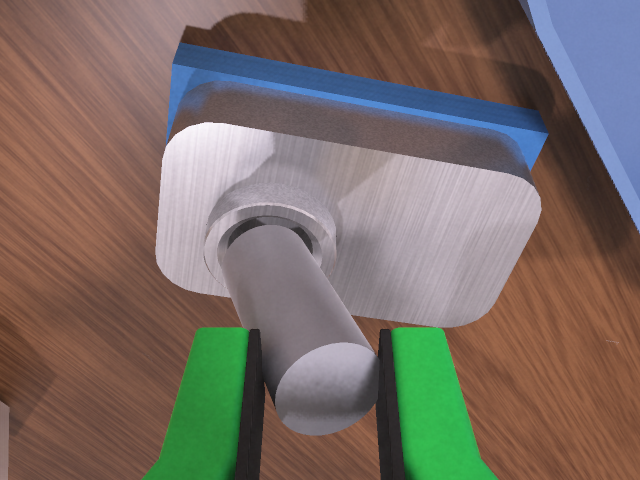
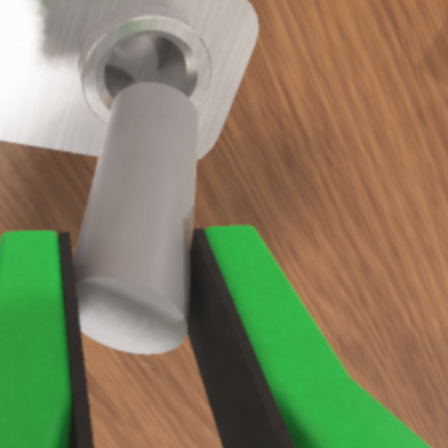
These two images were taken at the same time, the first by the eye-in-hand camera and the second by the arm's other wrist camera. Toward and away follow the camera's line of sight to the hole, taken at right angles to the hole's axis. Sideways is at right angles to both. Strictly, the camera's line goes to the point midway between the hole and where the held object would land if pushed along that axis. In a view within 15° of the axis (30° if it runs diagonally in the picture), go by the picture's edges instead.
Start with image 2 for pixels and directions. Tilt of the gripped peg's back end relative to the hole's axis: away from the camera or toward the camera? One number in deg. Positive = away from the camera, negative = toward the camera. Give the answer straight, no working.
3

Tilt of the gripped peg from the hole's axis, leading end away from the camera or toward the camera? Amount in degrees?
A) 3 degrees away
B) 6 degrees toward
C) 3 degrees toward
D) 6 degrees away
C

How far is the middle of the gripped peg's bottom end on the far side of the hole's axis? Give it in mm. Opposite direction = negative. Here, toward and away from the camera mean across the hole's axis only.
4

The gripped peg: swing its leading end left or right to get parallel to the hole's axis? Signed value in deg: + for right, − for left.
-22

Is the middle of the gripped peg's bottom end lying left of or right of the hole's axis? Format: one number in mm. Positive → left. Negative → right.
2

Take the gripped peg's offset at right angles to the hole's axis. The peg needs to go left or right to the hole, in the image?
Right
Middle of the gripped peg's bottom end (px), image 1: (265, 264)
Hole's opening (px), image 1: (269, 256)
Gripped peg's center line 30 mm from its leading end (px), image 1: (311, 352)
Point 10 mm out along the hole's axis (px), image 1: (267, 289)
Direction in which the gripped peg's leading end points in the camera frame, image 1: [-0.31, -0.45, 0.83]
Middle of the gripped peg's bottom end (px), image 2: (154, 116)
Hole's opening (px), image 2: (147, 77)
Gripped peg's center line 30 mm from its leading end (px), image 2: (133, 252)
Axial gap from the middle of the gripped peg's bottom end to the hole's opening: 7 mm
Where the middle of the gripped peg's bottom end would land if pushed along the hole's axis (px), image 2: (146, 96)
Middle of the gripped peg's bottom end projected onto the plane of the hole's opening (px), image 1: (267, 240)

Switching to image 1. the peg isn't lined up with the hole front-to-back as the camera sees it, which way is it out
forward, toward the camera

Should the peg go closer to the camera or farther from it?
Farther
